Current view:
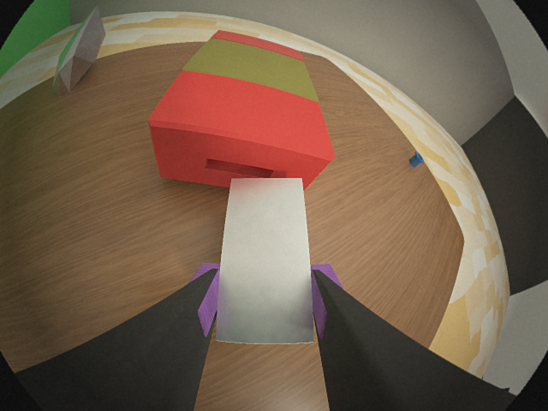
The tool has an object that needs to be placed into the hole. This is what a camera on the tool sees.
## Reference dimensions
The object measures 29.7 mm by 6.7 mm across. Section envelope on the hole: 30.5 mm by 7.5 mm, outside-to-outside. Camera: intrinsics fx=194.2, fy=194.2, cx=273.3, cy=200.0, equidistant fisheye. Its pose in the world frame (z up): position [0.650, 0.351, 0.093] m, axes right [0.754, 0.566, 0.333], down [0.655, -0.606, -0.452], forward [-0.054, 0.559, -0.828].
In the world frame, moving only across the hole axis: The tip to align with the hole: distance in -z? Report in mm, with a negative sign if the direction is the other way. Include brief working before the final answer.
Move right ≈ -12.5 mm, along [0.77, 0.60, 0.22]
Move away from the camera ≈ 1.0 mm, along [0.17, 0.14, -0.98]
z: -12.5 × 0.22 + 1.0 × -0.98 = -3.7 mm
Answer: 3.7

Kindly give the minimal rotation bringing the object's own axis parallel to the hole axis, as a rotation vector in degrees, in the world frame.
[3, 3, 3]

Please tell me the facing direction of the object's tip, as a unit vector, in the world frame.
[-0.58, 0.81, -0.08]

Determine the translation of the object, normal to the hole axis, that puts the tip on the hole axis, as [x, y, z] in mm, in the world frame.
[-9.4, -7.4, -3.7]

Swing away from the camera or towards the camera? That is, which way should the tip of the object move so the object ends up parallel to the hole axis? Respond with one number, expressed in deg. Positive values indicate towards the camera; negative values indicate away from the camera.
5

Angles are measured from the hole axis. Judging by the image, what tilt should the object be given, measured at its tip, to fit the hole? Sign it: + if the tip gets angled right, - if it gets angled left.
-2°

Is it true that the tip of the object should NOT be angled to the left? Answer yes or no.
no

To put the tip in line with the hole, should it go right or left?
Left

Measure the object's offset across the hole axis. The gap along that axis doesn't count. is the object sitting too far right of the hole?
yes

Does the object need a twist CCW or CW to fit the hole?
It needs a 20° twist CW.

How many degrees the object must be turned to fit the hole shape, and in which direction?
20° clockwise
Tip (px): [266, 182]
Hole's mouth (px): [239, 169]
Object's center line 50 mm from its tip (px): [264, 306]
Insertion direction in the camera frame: [-0.02, -0.88, 0.47]
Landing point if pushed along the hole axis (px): [266, 169]
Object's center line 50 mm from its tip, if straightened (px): [268, 306]
